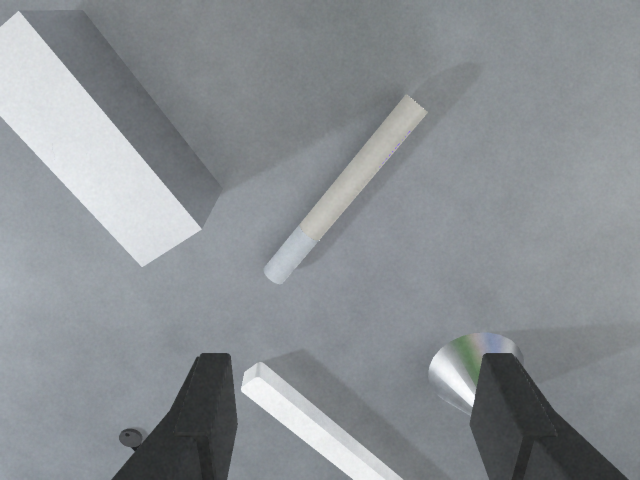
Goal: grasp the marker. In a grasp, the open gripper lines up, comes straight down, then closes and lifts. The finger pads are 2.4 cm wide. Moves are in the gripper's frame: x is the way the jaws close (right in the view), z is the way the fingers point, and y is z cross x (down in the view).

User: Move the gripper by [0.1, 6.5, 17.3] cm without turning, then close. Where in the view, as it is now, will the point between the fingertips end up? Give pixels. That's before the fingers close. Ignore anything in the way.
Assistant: [335, 273]

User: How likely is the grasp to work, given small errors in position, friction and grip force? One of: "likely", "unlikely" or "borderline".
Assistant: unlikely
